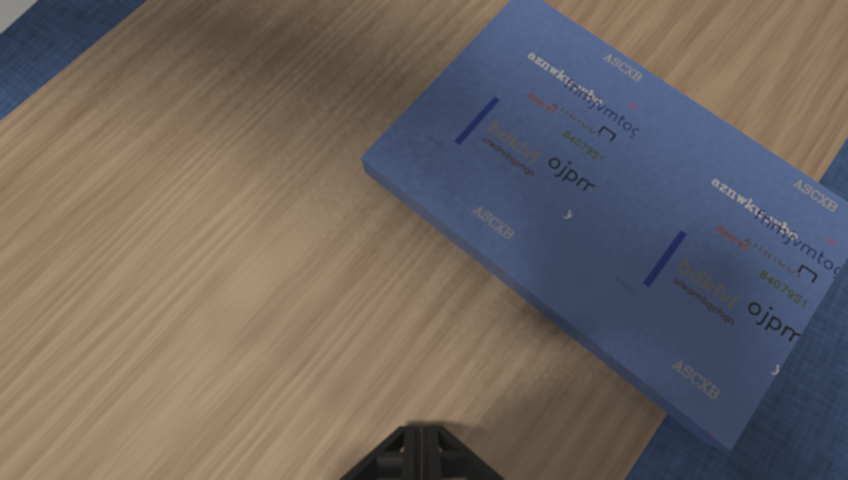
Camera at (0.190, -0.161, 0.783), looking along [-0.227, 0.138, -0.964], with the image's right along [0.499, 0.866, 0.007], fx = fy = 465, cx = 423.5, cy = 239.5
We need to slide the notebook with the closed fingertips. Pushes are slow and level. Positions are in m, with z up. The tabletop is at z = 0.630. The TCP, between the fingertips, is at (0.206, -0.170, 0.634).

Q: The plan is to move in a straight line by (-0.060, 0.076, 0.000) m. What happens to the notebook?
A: It slides, and turns clockwise by about 25° (seen from above).
